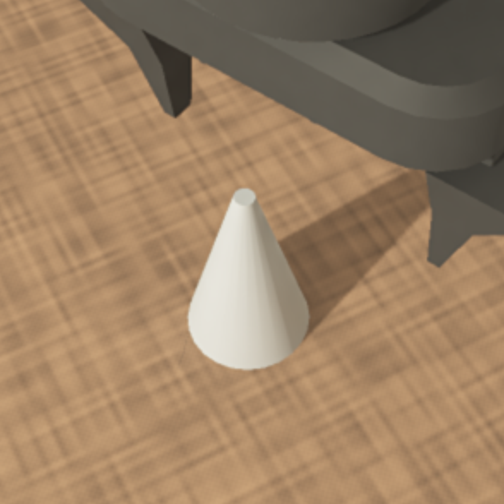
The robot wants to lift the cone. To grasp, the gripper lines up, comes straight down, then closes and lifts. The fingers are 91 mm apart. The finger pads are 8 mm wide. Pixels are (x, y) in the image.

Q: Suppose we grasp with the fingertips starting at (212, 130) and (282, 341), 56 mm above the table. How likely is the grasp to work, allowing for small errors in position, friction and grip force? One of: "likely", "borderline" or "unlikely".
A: likely
